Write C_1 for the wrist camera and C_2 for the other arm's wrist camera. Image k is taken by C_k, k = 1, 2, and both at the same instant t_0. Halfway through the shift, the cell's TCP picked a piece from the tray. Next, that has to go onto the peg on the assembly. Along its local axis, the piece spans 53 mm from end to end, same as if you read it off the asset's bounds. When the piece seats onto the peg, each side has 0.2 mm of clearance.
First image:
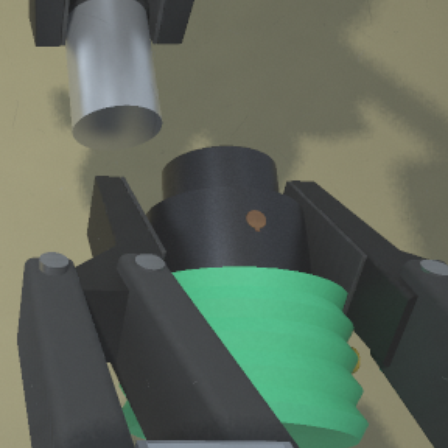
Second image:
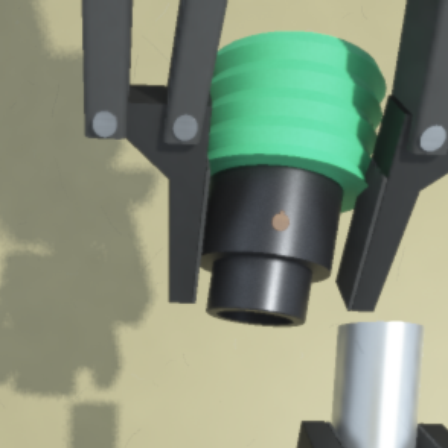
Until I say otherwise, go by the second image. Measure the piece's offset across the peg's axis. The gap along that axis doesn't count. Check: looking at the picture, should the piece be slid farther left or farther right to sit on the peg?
Farther right

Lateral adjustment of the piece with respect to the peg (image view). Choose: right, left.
Right

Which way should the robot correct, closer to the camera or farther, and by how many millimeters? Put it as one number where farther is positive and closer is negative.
-5.9 mm

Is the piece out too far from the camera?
Yes

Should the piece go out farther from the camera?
No

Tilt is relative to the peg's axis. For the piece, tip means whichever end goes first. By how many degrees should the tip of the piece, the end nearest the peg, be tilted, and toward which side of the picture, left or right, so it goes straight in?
5° to the right
